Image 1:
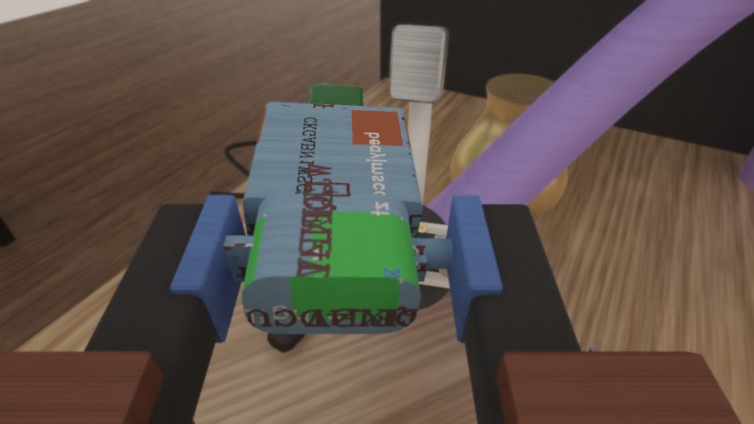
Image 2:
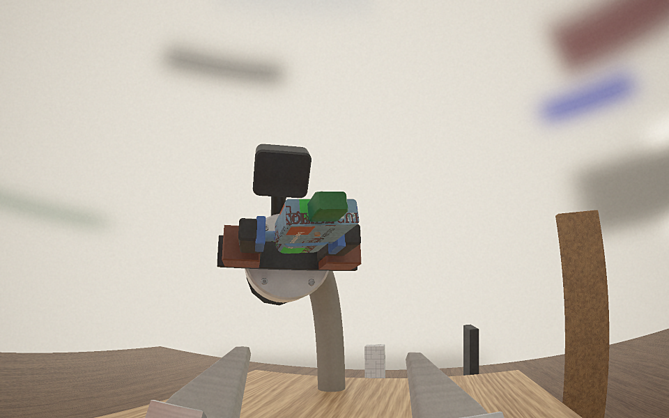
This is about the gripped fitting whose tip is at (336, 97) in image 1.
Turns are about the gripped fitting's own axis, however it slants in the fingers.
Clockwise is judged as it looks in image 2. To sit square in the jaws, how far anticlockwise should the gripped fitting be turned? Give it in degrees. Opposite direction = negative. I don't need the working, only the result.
-5

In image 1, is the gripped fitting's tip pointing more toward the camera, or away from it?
away
